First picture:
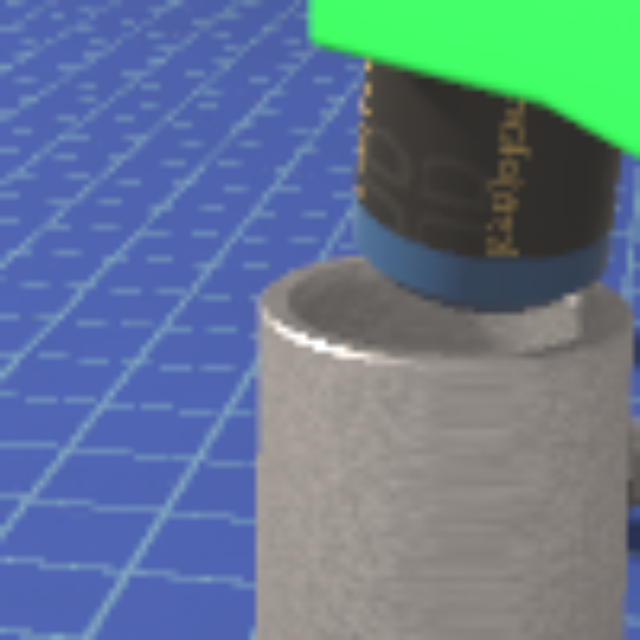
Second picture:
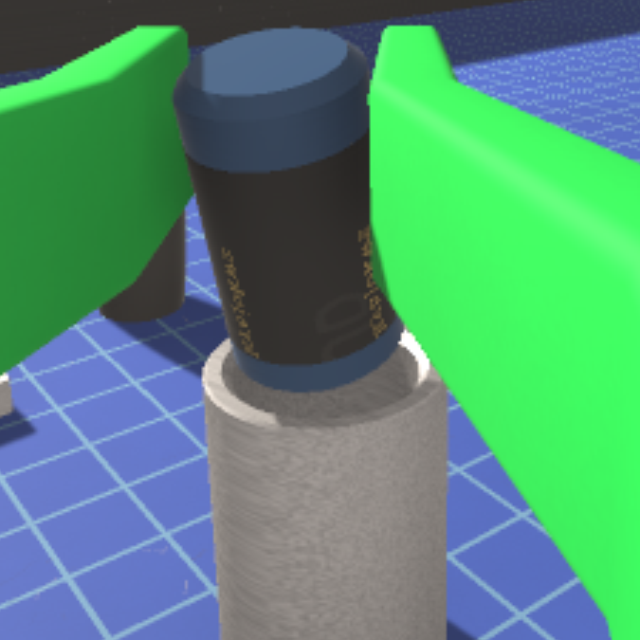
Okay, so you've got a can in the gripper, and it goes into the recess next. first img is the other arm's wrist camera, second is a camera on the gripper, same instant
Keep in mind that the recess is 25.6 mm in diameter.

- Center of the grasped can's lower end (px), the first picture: (478, 259)
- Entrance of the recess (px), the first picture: (444, 302)
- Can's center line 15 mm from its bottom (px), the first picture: (494, 103)
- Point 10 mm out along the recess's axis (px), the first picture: (446, 192)
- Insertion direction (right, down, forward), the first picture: [-0.01, 0.99, 0.11]
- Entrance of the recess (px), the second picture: (326, 362)
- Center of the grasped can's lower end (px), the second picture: (321, 344)
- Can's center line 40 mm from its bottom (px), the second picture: (268, 66)
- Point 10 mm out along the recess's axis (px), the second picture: (323, 295)
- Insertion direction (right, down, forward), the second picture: [0.01, 0.96, 0.29]
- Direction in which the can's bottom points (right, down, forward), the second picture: [0.11, 0.88, 0.47]
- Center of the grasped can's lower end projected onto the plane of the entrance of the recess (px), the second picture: (322, 377)
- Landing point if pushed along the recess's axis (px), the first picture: (477, 313)

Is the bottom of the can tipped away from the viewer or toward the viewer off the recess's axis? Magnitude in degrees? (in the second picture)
Away, 11°

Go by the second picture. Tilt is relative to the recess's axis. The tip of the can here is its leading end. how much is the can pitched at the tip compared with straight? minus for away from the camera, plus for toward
-11°

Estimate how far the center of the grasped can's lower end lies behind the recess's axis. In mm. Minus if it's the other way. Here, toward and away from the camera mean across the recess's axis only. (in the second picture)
-4.1

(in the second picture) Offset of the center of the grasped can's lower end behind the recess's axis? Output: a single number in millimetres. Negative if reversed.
-4.1

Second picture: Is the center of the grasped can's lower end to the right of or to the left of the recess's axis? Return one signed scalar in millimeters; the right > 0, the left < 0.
-0.6

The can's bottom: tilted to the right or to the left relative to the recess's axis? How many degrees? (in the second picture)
Right, 7°

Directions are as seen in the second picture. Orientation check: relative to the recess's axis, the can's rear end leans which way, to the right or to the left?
Left

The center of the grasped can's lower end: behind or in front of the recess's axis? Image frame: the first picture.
In front

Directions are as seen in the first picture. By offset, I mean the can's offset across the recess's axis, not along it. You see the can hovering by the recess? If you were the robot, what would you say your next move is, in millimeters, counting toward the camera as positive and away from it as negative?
-3.0 mm
